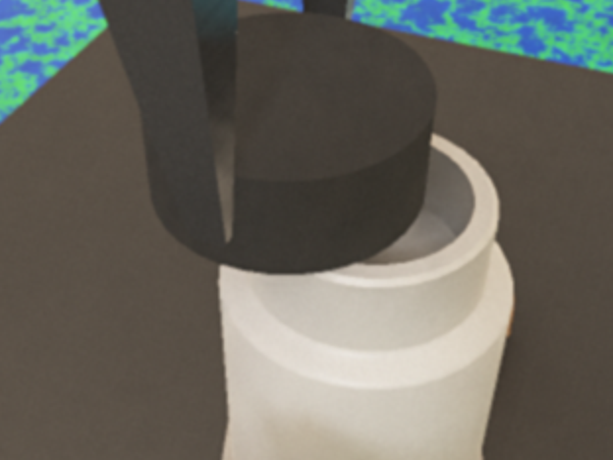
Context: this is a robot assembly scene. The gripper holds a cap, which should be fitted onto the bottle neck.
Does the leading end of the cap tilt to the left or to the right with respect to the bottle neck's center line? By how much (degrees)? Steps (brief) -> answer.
Leading end at (286, 178)
20 mm back along its center line: (285, 96)
If it were straight, that would be at (285, 96)
The difference has a component of 0.0 px to the right
At about 5.31 px/mm, that's 0.0 / 5.31 = 0.0 mm
Its tail end leans asin(0.0 / 20) = 0° that way
Answer: 0 degrees
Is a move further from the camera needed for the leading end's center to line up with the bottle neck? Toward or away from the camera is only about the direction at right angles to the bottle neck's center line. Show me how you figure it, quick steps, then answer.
Leading end at (286, 178), bottle neck at (368, 192)
Gap along the axis ≈ 0.5 mm
Pushed straight on, it lands at (286, 180)
Its miss has a component of 9.1 px further from the camera
Scale that way ≈ 3.21 px/mm
Offset = 9.1 / 3.21 = 2.8 mm
Answer: No
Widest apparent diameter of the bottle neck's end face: 246 px
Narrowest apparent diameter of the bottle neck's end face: 157 px
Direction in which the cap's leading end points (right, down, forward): [0.05, 0.77, 0.64]
